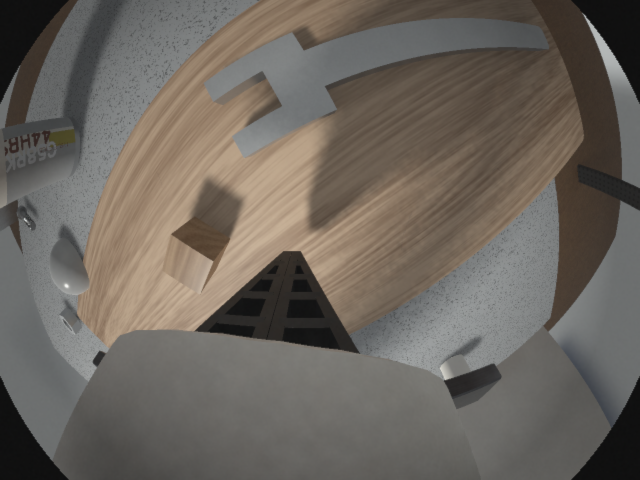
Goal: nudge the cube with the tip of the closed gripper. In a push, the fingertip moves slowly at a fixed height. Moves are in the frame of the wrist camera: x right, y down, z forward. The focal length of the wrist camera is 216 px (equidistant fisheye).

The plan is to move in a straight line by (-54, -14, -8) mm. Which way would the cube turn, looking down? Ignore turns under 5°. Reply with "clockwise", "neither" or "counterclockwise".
counterclockwise
